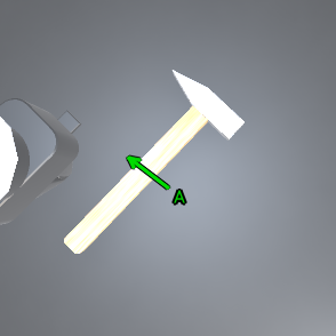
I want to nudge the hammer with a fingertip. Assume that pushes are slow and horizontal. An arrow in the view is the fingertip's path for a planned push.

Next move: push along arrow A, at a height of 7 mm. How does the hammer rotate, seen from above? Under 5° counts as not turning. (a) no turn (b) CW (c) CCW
b

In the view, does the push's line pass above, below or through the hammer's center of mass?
Below it

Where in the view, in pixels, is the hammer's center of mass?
(201, 115)

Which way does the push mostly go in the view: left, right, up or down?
left
